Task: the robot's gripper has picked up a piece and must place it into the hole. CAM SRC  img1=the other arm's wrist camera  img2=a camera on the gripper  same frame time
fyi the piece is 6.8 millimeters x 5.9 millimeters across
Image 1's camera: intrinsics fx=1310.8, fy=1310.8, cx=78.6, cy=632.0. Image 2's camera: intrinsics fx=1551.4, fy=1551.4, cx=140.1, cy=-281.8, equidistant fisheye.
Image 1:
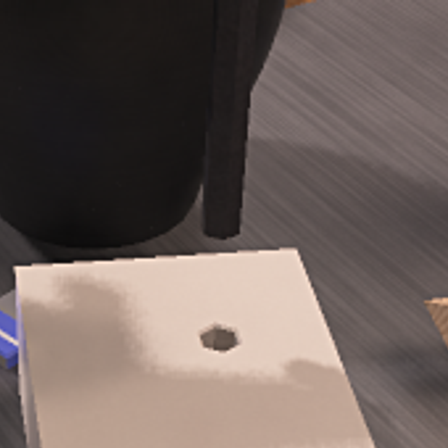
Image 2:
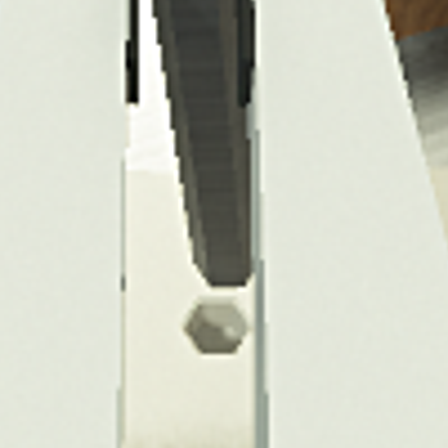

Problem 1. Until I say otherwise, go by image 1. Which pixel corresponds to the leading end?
(220, 232)
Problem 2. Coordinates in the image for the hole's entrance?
(219, 337)
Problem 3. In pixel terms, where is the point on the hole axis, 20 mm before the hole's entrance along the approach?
(229, 238)
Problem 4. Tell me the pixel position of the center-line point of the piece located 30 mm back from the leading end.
(232, 45)
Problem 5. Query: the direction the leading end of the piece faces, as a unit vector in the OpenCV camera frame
[0.01, 0.72, 0.70]
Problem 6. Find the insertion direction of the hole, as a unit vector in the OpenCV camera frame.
[0.00, 0.65, 0.76]
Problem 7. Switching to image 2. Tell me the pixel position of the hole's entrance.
(217, 326)
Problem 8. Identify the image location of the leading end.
(227, 263)
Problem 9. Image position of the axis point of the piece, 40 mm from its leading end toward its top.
(203, 54)
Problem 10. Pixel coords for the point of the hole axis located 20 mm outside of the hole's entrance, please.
(225, 252)
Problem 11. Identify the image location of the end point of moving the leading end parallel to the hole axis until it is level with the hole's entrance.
(218, 340)
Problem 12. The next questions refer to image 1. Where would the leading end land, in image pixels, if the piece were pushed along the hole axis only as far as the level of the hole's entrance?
(209, 338)
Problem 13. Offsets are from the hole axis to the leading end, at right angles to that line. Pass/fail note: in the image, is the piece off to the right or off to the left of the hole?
Off to the left
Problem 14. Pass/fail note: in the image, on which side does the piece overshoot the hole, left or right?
Left
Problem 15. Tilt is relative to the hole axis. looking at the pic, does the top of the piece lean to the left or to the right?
left
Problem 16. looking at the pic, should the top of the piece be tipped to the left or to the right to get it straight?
right
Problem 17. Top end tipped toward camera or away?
away
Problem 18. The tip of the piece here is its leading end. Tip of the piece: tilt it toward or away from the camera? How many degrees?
Away, 5°
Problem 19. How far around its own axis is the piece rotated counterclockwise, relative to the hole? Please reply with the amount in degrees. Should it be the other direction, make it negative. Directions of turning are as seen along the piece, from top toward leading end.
0
